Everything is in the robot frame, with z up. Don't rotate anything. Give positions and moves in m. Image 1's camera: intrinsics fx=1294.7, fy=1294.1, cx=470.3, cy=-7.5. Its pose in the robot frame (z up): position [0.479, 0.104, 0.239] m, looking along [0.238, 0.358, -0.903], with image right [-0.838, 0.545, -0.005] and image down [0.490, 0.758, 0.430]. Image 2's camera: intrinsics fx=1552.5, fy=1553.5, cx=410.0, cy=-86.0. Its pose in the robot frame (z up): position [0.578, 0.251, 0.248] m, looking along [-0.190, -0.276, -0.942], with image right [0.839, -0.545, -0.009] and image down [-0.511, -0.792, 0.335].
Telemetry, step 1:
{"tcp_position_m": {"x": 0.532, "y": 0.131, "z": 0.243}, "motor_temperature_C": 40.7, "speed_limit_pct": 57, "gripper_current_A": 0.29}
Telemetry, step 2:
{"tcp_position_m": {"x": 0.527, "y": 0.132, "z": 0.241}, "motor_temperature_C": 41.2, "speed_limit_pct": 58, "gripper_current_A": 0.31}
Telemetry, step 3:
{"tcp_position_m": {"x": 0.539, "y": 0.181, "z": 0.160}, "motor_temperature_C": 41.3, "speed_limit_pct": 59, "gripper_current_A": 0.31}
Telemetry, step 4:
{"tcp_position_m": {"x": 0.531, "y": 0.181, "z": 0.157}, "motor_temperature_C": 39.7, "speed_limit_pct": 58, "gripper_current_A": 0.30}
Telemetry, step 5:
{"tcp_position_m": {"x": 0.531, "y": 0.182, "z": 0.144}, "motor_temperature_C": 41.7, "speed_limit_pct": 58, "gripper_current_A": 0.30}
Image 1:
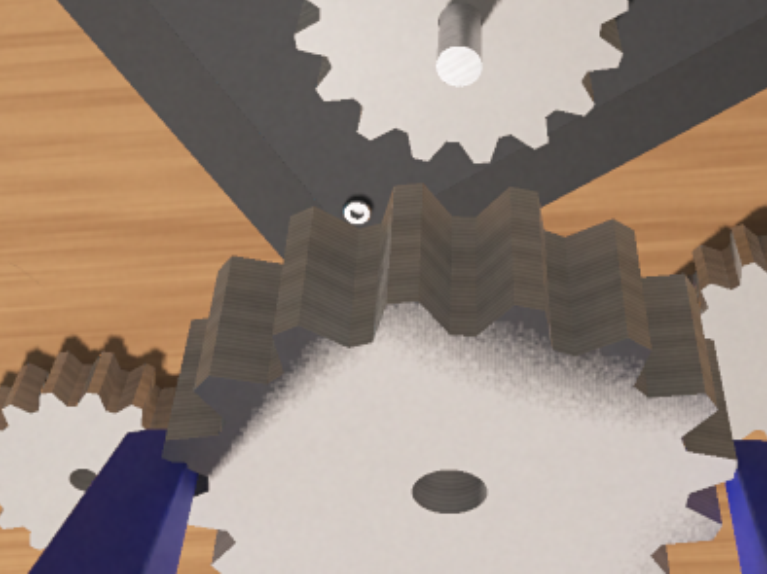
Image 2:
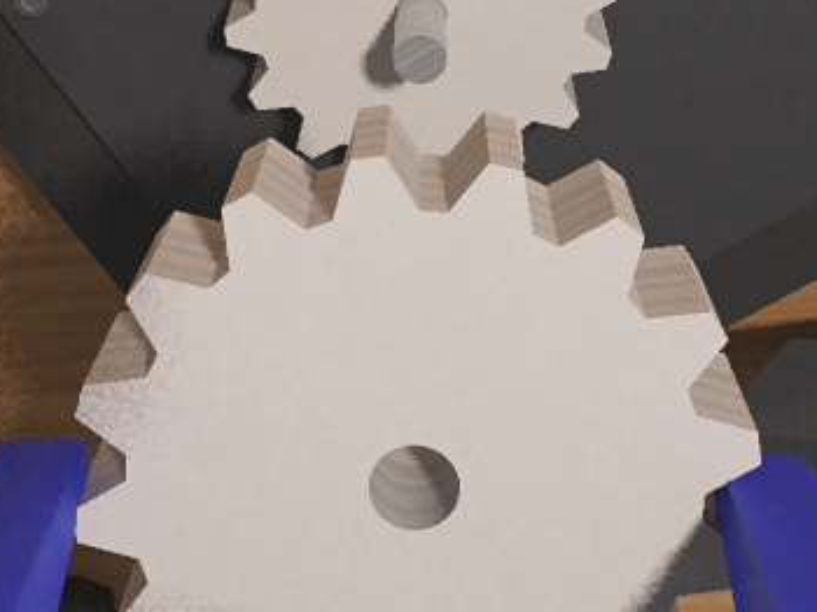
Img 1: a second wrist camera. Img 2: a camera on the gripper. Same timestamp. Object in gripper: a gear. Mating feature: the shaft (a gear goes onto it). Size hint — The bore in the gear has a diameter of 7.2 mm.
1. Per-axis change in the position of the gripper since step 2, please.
{"x": 0.004, "y": 0.050, "z": -0.097}

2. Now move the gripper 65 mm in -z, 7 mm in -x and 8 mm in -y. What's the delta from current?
{"x": -0.007, "y": -0.008, "z": -0.065}
